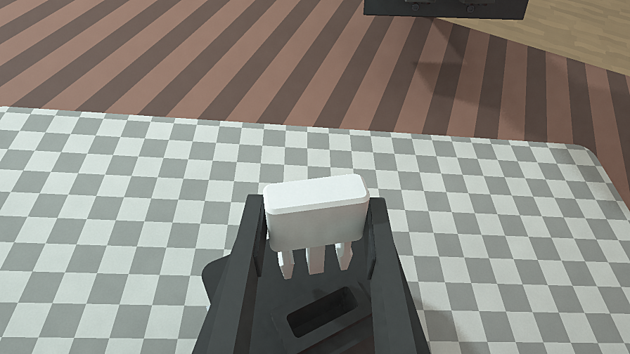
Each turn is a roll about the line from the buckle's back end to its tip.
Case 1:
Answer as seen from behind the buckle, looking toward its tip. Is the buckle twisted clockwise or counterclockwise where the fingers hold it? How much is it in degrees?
Counterclockwise, 11.6°
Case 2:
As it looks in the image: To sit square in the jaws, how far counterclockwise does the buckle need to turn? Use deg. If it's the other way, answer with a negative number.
-11.6
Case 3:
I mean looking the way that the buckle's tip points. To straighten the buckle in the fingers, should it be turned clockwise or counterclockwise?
Clockwise
